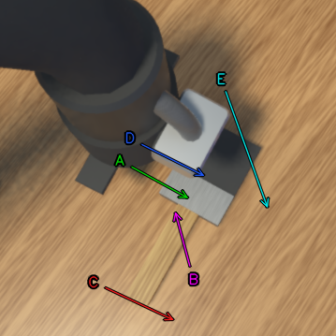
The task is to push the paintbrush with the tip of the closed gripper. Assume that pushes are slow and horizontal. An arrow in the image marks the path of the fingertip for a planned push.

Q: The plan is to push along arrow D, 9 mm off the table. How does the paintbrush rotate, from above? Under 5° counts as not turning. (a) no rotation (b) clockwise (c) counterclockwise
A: b
